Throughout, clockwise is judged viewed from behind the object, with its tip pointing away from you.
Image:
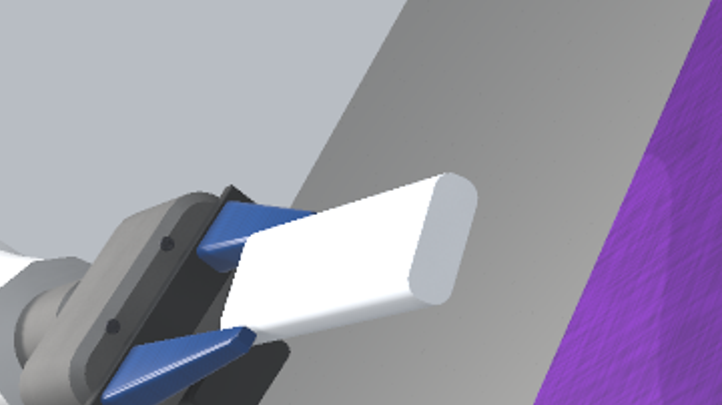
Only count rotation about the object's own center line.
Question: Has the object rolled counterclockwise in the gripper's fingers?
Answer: No

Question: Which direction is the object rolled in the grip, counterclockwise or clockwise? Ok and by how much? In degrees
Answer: Clockwise, 15 deg
